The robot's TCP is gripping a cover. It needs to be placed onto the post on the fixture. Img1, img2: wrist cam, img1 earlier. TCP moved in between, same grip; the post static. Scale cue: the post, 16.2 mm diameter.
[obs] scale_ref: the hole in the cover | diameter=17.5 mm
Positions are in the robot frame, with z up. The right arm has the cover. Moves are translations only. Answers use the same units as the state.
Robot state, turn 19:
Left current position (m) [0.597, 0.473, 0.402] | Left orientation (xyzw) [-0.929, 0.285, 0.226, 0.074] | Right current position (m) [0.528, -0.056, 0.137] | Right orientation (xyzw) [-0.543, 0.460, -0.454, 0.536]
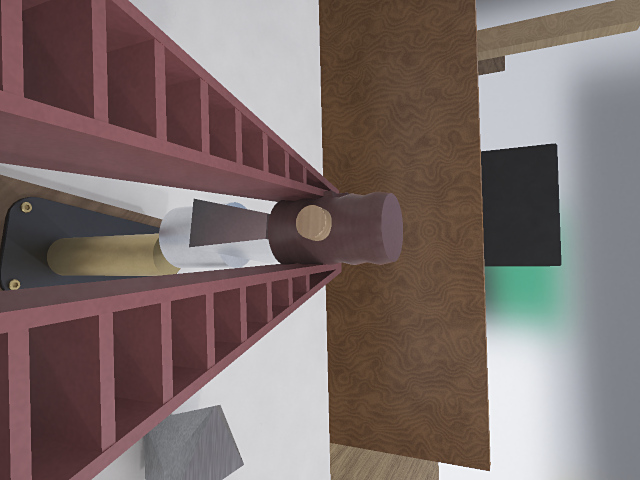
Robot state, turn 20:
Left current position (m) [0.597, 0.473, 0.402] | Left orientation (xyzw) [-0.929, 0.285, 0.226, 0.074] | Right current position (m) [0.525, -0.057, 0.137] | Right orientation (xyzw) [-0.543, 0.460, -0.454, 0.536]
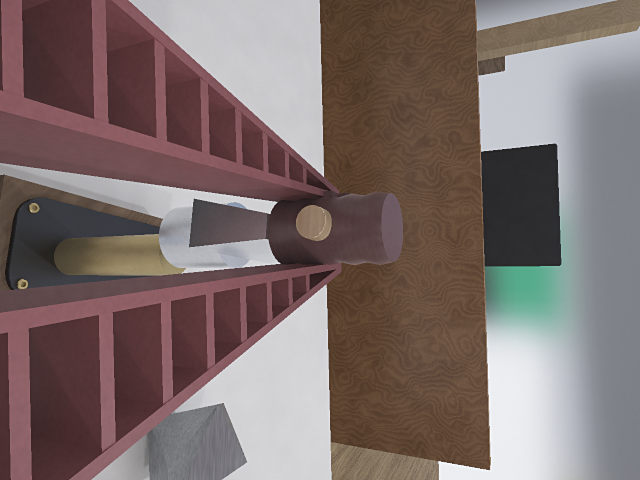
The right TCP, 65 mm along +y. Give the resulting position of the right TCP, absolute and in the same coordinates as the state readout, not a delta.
[0.525, 0.008, 0.137]

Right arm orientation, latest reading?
[-0.543, 0.460, -0.454, 0.536]

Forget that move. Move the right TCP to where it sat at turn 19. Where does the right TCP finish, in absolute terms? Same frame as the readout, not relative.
[0.528, -0.056, 0.137]
